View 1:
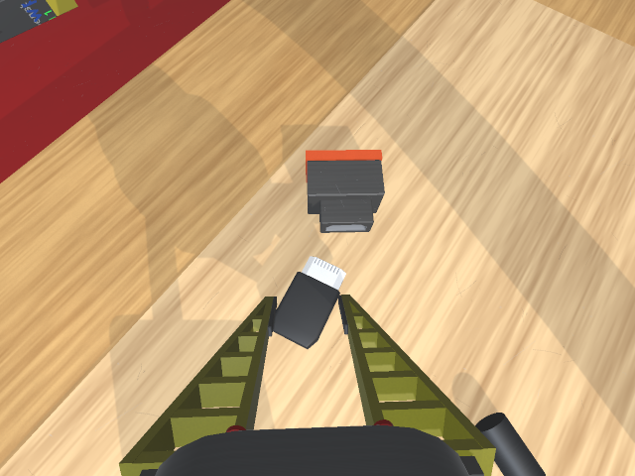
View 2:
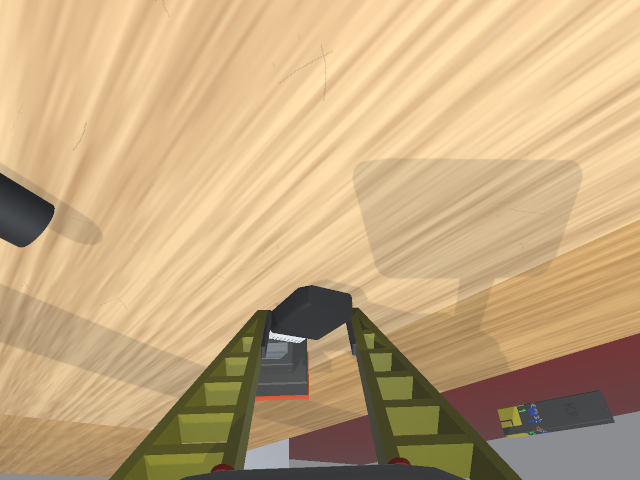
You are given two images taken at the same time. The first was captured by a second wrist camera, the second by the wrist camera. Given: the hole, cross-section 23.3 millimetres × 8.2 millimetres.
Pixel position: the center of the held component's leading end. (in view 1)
[328, 264]

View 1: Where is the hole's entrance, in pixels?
[346, 227]

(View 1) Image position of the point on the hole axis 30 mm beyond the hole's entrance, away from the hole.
[349, 277]

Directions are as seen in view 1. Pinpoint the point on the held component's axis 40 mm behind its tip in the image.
[294, 330]

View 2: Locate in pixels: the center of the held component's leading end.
[284, 333]

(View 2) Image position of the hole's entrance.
[264, 351]

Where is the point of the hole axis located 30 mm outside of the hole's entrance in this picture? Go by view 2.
[258, 327]

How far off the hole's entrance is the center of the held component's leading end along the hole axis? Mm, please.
22.3 mm

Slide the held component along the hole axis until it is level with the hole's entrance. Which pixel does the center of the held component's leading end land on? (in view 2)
[286, 350]

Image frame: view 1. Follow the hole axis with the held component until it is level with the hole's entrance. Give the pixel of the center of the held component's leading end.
[326, 228]

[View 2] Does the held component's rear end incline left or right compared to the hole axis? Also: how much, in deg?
right, 27 degrees

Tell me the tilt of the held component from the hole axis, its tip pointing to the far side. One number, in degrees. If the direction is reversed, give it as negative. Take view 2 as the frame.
10

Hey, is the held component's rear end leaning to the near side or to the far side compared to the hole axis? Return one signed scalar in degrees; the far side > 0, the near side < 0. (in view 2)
-10

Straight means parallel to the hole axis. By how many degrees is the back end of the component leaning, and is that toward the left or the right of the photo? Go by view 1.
28°, toward the left.

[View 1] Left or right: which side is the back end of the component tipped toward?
Left
